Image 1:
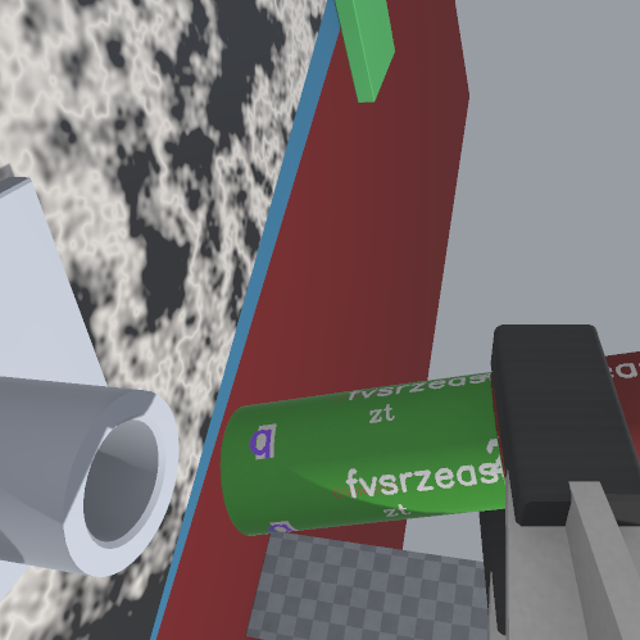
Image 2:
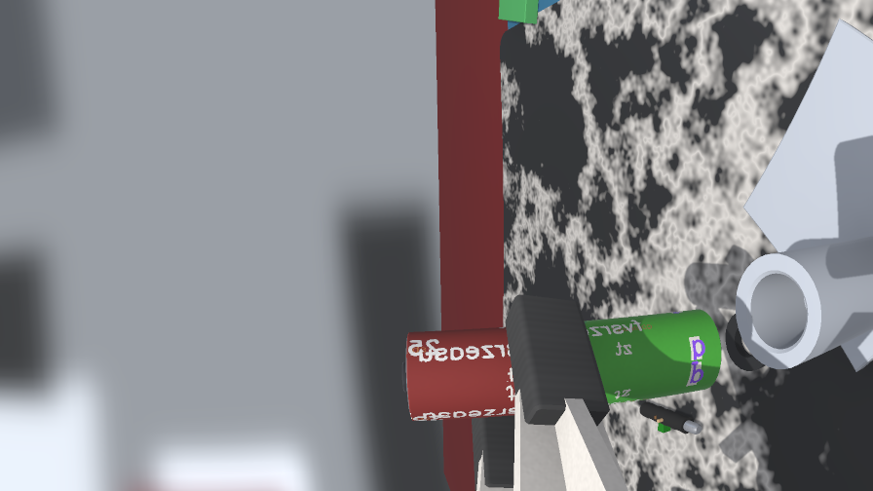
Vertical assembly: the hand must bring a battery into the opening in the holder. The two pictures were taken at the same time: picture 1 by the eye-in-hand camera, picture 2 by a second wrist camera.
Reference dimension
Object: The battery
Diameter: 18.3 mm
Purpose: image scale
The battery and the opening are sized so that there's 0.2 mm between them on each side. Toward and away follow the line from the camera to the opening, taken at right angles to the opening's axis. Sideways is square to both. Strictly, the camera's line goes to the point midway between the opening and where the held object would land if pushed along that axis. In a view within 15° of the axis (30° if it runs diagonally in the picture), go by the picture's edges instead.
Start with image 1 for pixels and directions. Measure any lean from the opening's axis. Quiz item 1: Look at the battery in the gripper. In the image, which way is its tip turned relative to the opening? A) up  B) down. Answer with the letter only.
B
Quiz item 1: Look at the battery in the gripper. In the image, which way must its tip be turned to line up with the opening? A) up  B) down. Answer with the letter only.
A
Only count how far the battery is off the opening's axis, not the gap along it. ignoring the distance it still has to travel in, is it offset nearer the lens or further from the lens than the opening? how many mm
nearer the lens, 5.7 mm
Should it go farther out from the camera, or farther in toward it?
Farther out from the camera, 5.7 mm.
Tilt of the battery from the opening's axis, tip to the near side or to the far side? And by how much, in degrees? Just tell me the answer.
0°
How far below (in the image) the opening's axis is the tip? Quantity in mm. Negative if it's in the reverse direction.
-3.8
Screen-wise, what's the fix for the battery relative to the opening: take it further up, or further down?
Take it further down on the screen.
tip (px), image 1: [246, 469]
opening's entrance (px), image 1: [128, 479]
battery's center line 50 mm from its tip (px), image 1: [590, 426]
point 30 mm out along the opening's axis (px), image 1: [301, 503]
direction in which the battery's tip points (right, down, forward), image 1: [-0.97, 0.17, 0.15]
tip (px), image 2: [701, 349]
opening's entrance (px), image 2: [775, 312]
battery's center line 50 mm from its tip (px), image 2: [483, 372]
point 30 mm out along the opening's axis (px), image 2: [691, 335]
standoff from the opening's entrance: 22.8 mm
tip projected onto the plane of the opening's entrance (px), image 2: [762, 331]
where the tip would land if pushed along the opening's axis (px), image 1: [113, 452]
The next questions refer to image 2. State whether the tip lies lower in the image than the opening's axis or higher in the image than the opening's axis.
lower
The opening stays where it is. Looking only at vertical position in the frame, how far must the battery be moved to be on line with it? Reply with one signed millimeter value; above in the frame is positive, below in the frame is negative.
+3.6 mm
